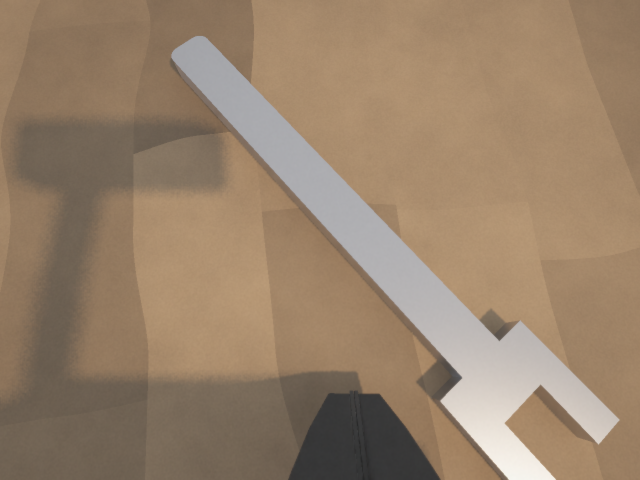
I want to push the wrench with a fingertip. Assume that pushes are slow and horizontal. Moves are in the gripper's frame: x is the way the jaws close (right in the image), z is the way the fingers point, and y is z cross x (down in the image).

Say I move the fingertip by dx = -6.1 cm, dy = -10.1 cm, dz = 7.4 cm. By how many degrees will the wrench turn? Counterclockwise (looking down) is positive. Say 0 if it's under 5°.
0
